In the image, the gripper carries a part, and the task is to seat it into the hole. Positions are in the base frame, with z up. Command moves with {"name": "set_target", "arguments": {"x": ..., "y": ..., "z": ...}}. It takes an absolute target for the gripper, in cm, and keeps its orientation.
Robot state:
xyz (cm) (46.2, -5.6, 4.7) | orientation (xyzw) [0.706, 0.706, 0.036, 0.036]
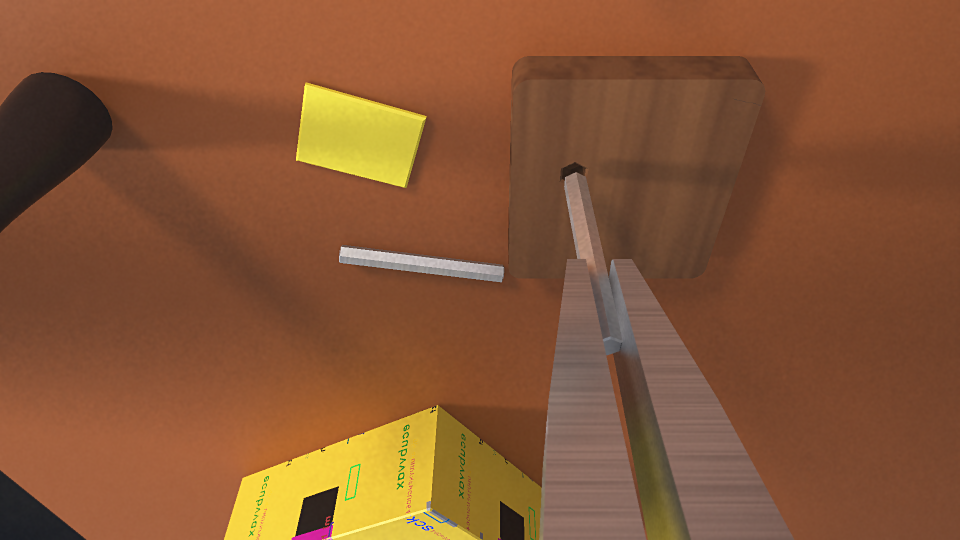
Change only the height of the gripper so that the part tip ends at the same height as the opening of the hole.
{"name": "set_target", "arguments": {"x": 46.2, "y": -5.6, "z": 4.1}}

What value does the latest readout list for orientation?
[0.706, 0.706, 0.036, 0.036]
